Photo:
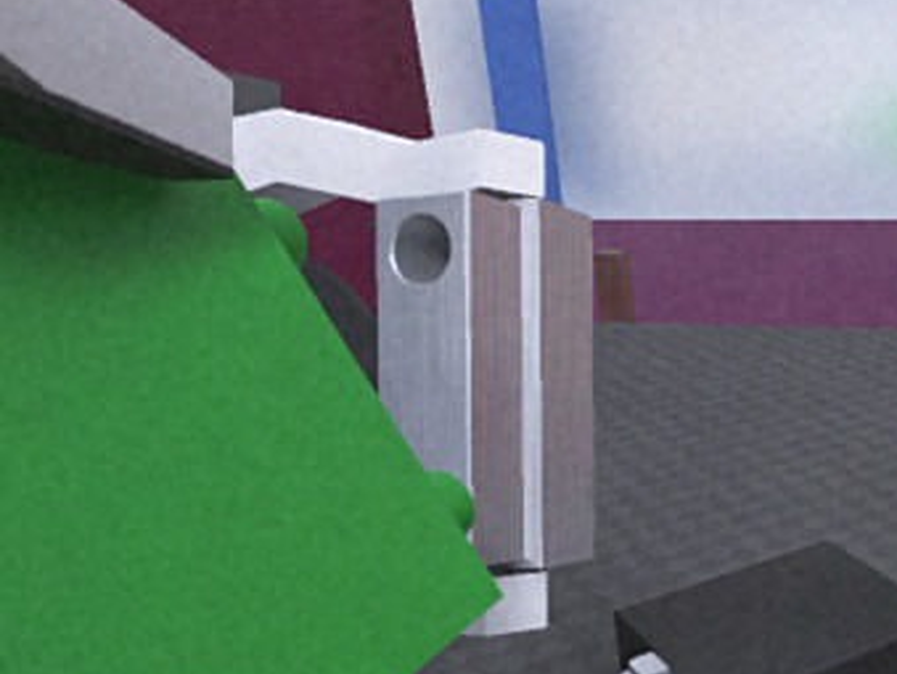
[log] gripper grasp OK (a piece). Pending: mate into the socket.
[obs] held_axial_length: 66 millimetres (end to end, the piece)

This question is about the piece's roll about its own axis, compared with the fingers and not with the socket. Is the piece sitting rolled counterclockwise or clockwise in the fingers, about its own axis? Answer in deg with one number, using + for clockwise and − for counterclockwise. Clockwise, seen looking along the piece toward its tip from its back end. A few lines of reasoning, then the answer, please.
Across its tip, its midline runs from (254, 204) to (463, 535)
Square in the fingers, that would run from (322, 180) to (397, 549)
So it's rolled about 25° counterclockwise
Final answer: -25
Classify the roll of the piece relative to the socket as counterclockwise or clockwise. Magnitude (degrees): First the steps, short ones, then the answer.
Across its tip, its midline runs from (254, 204) to (463, 535)
Matched to the socket, that would run from (319, 180) to (400, 549)
So it's rolled about 24° counterclockwise
Final answer: Counterclockwise, 24°
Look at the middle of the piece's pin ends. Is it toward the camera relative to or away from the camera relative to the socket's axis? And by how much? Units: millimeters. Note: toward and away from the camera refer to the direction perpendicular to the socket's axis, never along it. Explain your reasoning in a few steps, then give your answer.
Tip at (361, 374), socket at (421, 380)
Gap along the axis ≈ 17.8 mm
Pushed straight in, it lands at (469, 382)
Its miss has a component of 47.6 px toward the camera
Scale that way ≈ 6.62 px/mm
Offset = 47.6 / 6.62 = 7.2 mm
Final answer: Toward, 7.2 mm
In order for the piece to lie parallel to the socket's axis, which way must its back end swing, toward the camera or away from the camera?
Away
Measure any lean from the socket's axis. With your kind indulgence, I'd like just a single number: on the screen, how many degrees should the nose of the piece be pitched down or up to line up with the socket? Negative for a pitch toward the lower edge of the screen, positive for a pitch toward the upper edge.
-16°
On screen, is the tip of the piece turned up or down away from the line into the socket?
up
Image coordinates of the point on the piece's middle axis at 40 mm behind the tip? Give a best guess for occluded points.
(20, 502)
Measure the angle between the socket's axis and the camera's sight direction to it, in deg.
40°
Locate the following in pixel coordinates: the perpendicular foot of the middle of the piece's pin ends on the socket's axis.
(309, 372)
